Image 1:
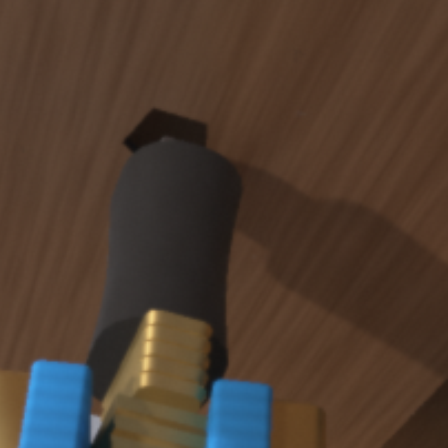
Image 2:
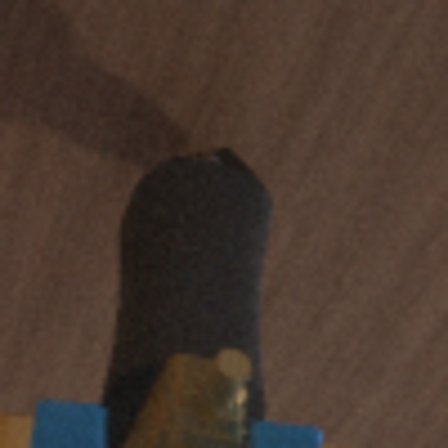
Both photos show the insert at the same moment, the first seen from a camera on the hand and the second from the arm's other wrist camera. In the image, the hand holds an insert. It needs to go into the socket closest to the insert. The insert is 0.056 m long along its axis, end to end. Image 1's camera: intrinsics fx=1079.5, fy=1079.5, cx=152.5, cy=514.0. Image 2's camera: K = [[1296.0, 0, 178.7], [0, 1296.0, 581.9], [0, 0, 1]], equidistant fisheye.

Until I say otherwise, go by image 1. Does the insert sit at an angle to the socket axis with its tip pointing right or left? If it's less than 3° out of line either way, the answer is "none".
none
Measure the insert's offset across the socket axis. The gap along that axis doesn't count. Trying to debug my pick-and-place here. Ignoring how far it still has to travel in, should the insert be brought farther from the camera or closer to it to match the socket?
Closer
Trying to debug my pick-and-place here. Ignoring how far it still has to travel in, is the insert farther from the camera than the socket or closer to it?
Farther
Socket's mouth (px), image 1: (168, 144)
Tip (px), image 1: (178, 169)
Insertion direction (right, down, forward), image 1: [0.08, -0.88, 0.47]
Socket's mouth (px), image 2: (212, 183)
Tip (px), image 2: (197, 186)
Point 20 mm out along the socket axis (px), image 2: (200, 308)
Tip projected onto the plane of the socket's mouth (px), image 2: (199, 171)
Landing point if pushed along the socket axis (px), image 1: (180, 155)
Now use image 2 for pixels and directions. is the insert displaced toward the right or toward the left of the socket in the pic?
toward the left
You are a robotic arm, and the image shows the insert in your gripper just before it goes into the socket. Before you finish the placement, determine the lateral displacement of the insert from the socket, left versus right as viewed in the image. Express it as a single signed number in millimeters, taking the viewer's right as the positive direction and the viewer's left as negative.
-1.7 mm
